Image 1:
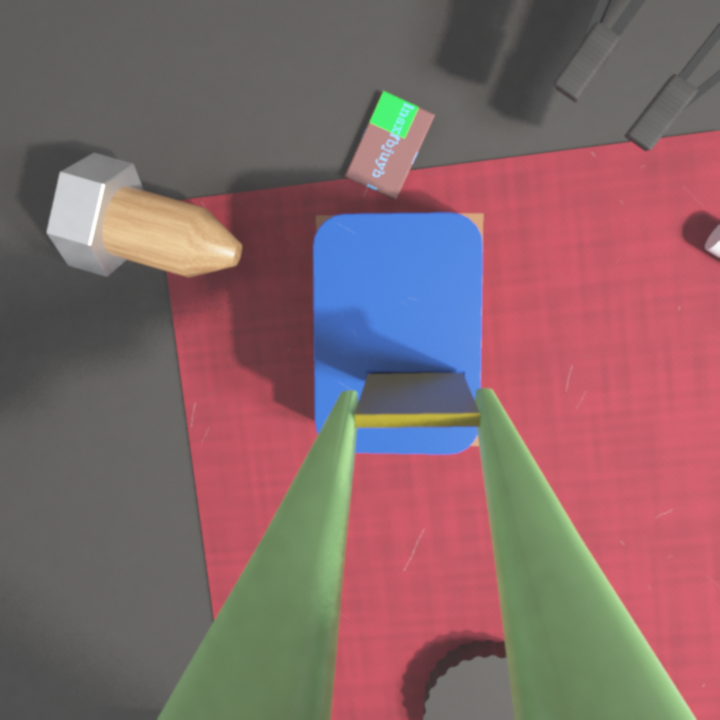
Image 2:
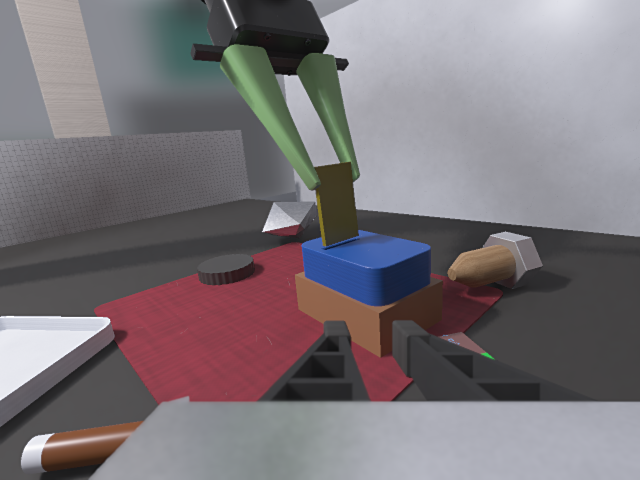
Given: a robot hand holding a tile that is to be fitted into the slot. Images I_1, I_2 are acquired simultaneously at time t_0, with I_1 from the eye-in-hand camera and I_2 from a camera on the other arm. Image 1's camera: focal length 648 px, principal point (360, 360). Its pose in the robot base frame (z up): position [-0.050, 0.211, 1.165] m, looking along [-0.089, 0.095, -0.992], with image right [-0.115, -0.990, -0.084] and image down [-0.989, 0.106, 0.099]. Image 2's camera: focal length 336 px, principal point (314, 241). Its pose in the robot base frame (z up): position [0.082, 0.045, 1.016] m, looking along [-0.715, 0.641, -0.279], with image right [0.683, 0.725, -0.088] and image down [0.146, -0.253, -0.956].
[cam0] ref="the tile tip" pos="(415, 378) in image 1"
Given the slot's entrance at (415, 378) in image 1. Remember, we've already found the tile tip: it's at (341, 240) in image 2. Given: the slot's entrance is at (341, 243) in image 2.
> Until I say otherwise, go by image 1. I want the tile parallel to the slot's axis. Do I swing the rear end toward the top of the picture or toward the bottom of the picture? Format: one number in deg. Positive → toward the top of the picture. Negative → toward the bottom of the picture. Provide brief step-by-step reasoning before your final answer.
Leading end at (415, 378)
50 mm back along its center line: (416, 416)
If it were straight, that would be at (415, 402)
The difference has a component of 13.6 px toward the bottom of the picture
At about 3.76 px/mm, that's 13.6 / 3.76 = 3.6 mm
Its rear end leans asin(3.6 / 50) = 4° that way, so its leading end points toward the top of the picture
So: 4

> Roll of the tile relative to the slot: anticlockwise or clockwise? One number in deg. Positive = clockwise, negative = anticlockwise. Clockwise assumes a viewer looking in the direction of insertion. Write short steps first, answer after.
Across its leading end, its midline runs from (367, 379) to (462, 377)
Matched to the slot, that would run from (367, 378) to (462, 378)
So it's rolled about 1° anticlockwise
So: -1
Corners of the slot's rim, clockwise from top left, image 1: (367, 371), (463, 372), (462, 384), (367, 383)
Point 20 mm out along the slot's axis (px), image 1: (415, 386)
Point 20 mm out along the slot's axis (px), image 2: (339, 216)
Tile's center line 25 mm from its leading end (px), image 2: (337, 206)
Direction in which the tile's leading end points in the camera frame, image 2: [0.14, 0.96, 0.23]
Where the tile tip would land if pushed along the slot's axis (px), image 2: (341, 243)
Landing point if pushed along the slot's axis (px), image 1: (415, 377)
